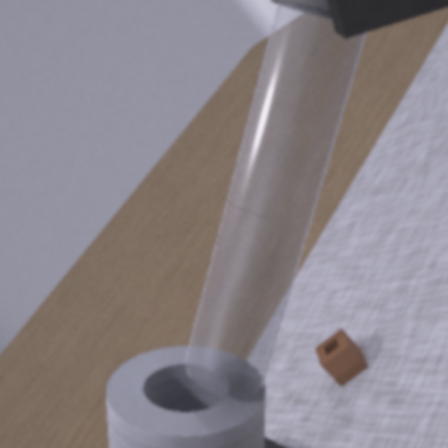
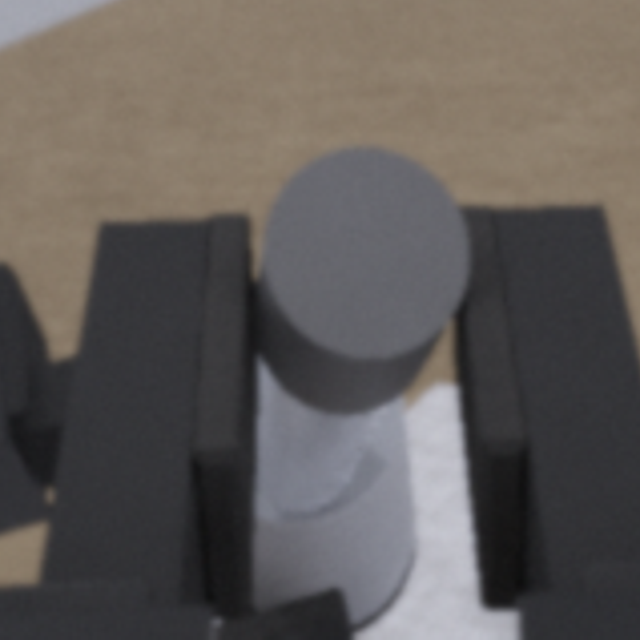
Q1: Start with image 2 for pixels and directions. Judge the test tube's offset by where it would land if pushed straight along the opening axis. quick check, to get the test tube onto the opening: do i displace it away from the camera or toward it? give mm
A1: away from the camera, 4 mm
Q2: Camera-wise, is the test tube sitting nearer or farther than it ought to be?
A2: nearer
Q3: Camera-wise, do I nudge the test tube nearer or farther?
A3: farther
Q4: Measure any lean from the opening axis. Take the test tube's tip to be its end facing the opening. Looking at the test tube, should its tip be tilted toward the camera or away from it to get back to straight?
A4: toward
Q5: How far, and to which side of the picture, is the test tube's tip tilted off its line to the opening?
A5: 6.1° to the left
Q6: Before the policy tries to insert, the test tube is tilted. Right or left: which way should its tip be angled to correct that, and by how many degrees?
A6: Right, 6.1 degrees
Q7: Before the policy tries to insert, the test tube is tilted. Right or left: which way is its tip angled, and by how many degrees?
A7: Left, 6.1 degrees
